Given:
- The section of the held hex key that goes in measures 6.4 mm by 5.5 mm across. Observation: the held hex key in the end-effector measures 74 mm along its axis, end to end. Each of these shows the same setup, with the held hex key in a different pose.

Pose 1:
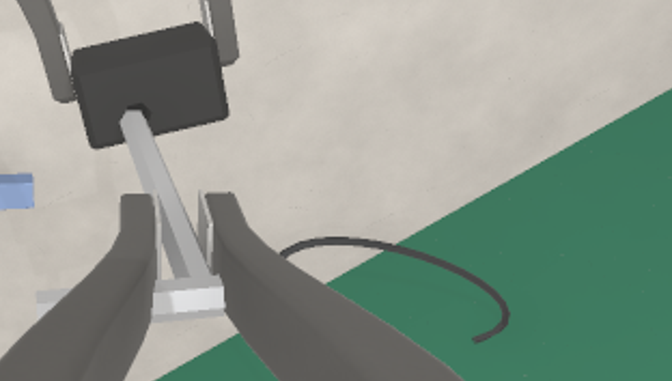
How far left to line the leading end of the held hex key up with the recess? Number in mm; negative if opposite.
-1.4

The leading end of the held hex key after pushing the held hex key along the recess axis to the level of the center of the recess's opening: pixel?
[132, 117]

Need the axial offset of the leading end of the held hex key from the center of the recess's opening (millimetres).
3.2 mm

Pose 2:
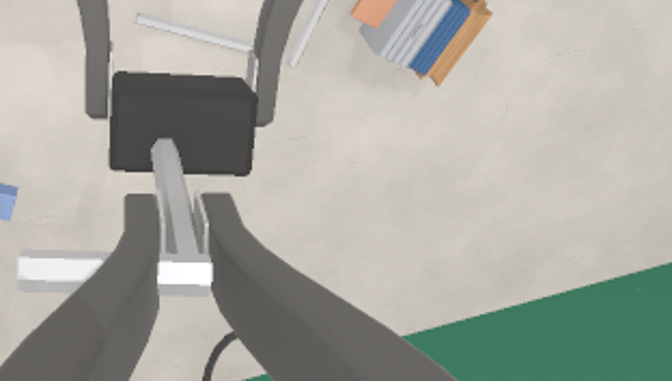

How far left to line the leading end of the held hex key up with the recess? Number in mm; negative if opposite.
0.0

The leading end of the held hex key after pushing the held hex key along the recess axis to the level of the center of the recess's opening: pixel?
[164, 149]

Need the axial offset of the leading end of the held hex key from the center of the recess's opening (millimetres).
0.2 mm

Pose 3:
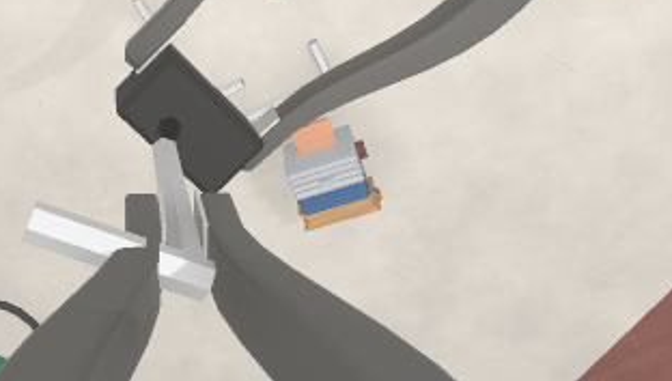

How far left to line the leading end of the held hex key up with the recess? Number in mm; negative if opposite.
-2.6

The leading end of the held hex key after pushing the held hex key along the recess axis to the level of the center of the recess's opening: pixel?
[160, 137]

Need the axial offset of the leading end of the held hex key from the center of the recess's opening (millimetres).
10.7 mm

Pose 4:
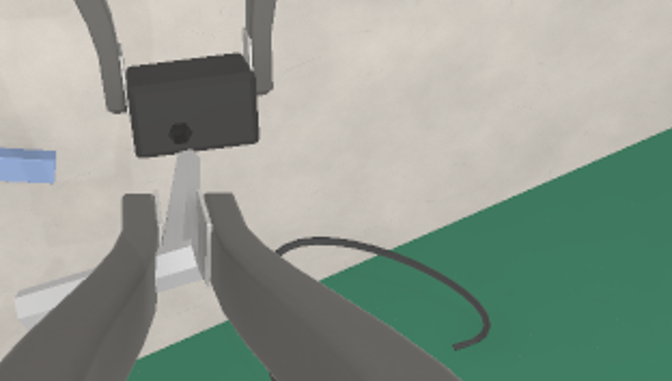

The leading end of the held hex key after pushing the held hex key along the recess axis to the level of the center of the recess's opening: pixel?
[179, 124]

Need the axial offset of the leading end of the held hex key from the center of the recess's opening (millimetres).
26.5 mm

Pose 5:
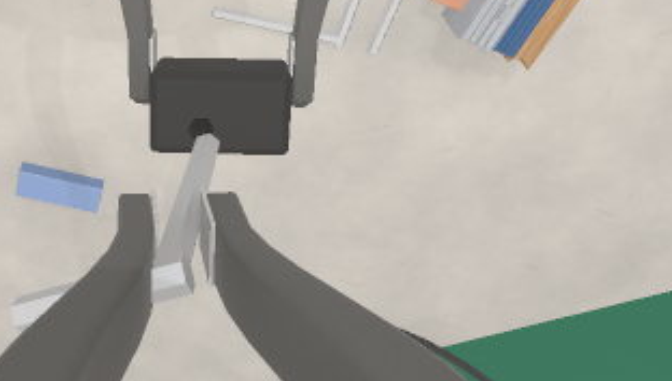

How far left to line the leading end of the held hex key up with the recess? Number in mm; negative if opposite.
1.8

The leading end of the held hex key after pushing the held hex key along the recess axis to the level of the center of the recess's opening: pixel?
[208, 136]

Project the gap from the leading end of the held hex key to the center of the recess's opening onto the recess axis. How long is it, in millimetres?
Can't tell exactly from nearly end-on: probably 4 to 24 mm. A look from the side would help.

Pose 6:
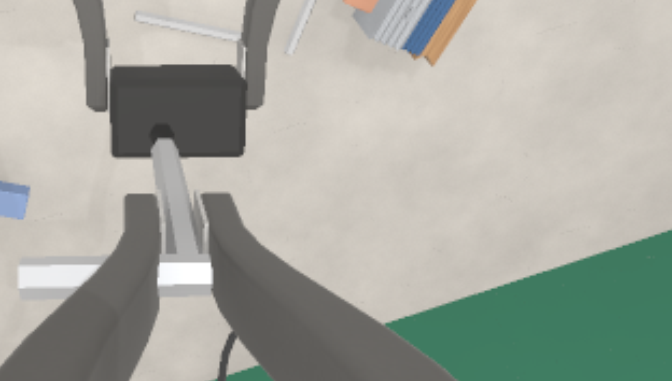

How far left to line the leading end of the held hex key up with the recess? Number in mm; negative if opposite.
0.0

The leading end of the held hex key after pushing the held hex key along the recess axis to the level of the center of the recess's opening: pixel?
[161, 135]

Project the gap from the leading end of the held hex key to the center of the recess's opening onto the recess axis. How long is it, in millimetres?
Can't tell exactly from nearly end-on: probably 9 to 29 mm. A look from the side would help.

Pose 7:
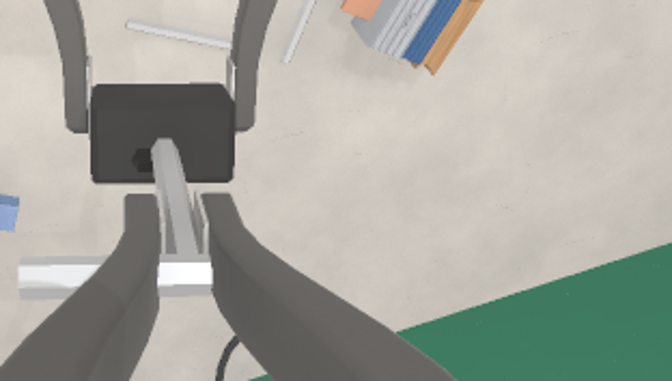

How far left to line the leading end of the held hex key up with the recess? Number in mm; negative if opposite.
5.0

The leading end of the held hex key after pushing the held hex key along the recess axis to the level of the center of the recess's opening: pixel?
[164, 149]

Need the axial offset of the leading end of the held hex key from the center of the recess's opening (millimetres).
0.2 mm
